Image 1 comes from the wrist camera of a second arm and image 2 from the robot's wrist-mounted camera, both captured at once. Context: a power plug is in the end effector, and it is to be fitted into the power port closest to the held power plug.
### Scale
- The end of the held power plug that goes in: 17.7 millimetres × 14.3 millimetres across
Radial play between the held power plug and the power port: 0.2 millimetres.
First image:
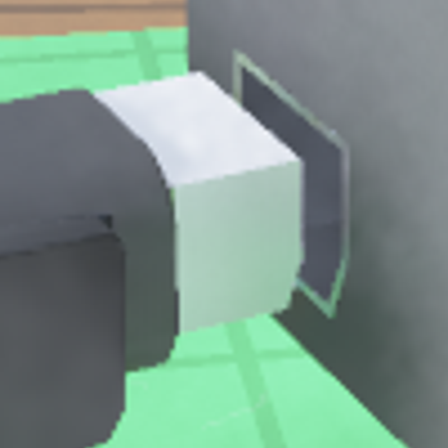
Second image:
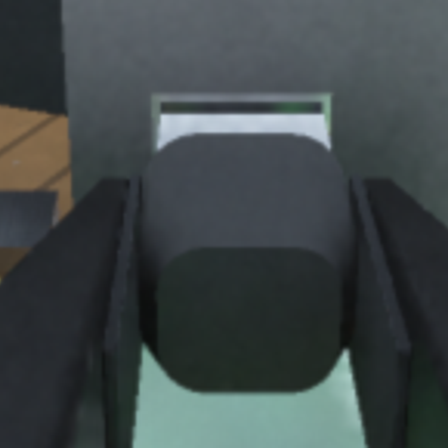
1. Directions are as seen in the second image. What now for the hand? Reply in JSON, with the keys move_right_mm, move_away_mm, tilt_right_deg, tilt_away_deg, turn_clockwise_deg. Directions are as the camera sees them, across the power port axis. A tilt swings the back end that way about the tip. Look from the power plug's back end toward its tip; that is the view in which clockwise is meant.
{"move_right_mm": 0.0, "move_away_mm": 0.2, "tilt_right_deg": 0, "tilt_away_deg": 0, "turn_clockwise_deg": 0}
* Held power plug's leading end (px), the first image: [253, 196]
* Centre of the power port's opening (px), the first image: [291, 189]
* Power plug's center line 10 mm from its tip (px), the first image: [136, 221]
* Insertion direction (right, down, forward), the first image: [0.84, -0.23, 0.49]
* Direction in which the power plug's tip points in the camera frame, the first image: [0.84, -0.23, 0.49]
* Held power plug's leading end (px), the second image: [241, 172]
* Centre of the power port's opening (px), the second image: [240, 162]
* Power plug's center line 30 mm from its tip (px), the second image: [248, 307]
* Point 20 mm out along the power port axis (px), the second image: [244, 242]
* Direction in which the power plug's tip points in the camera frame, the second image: [0.00, -0.44, 0.90]
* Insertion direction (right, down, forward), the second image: [0.00, -0.44, 0.90]
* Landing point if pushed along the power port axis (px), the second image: [240, 160]
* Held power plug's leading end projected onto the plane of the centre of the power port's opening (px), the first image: [291, 187]
